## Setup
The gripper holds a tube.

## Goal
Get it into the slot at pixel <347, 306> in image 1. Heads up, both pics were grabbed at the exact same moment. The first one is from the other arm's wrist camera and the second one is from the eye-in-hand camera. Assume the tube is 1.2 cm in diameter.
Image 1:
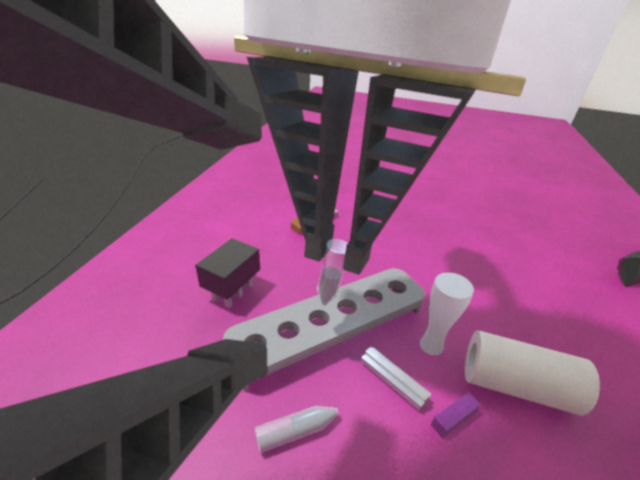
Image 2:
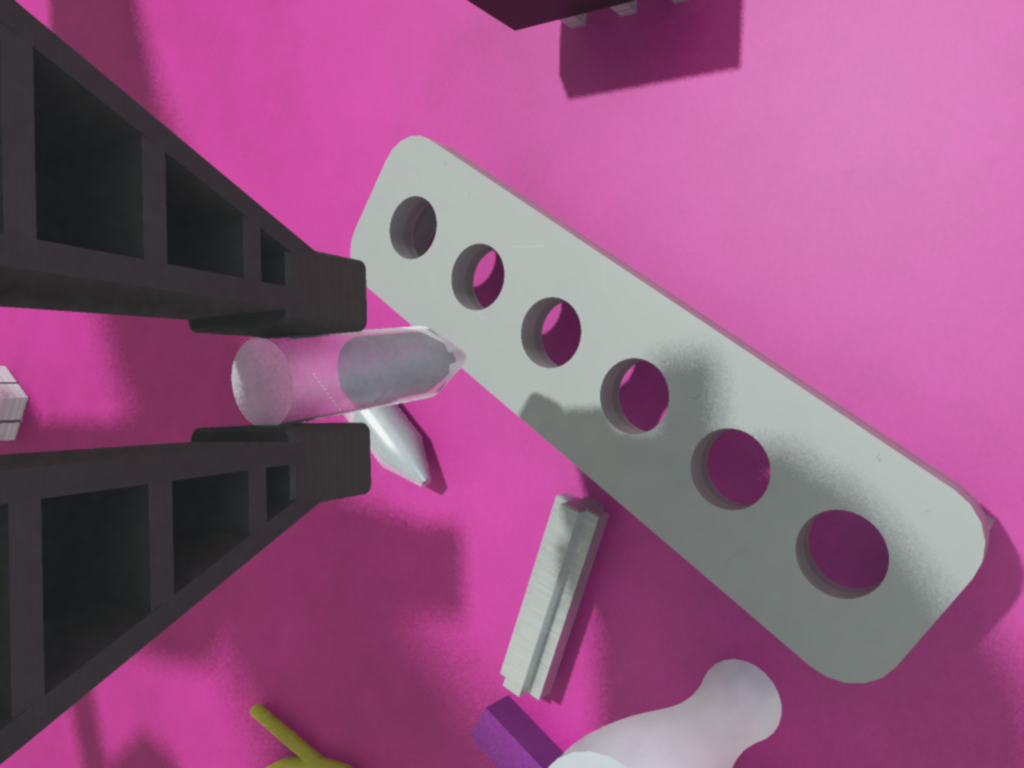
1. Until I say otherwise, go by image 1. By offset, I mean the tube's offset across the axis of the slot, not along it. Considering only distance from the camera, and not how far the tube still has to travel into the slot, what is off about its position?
It is too close to the camera

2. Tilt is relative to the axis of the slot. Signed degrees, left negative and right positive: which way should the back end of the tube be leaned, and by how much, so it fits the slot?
-6°

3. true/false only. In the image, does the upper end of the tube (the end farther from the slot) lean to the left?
false

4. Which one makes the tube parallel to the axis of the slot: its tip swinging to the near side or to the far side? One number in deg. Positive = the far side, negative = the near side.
0

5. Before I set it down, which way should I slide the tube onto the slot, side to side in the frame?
Right

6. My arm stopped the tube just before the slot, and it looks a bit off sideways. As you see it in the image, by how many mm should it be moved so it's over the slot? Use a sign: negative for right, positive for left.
-14.4 mm

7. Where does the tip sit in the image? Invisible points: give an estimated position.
(324, 304)

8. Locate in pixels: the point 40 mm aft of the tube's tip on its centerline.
(337, 251)

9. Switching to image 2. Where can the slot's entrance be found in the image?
(633, 396)

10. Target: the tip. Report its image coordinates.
(459, 357)

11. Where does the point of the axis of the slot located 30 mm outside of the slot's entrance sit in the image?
(543, 399)

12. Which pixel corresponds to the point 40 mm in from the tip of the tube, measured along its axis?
(282, 380)

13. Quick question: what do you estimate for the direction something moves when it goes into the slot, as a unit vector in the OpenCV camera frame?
[0.57, 0.00, 0.82]

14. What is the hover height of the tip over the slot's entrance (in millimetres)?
20.4 mm

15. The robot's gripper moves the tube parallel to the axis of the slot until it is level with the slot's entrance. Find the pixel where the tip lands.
(524, 359)

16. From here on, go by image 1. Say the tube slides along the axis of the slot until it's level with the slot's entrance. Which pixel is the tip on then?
(322, 327)

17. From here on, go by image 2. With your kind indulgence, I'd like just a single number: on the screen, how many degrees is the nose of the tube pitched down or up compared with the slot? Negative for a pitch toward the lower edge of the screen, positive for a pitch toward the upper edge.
+6°

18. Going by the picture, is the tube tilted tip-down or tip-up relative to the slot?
tip-up
